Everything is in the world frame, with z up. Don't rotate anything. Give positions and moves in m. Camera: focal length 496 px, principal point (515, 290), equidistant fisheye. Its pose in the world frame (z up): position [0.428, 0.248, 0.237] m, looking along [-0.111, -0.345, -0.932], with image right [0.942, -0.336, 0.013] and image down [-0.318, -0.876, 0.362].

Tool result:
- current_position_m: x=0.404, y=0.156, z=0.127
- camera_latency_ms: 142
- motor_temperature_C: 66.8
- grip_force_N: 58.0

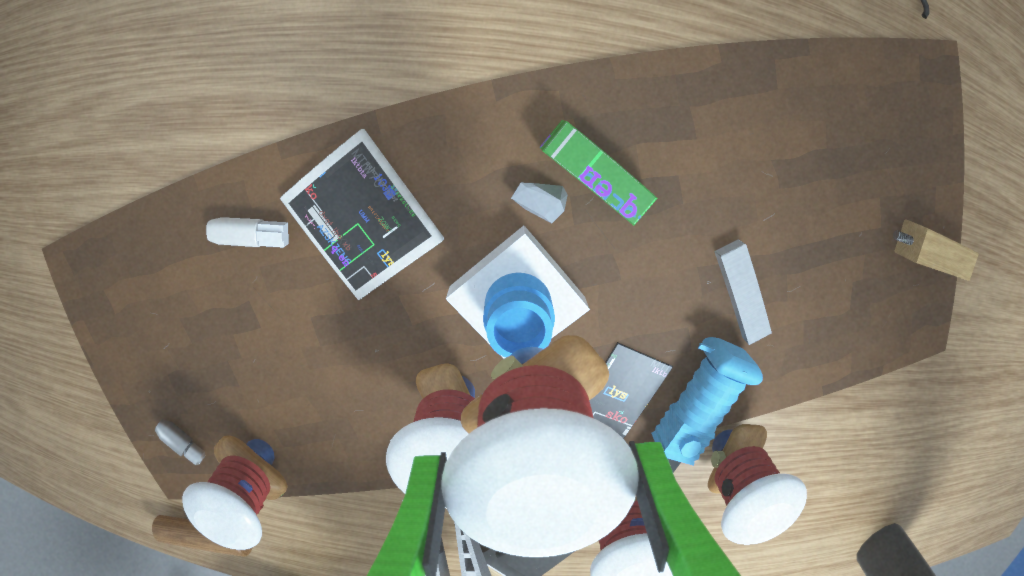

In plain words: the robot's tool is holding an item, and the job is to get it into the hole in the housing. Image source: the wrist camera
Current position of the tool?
x=0.404, y=0.156, z=0.127
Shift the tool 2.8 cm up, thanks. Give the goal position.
x=0.404, y=0.156, z=0.155
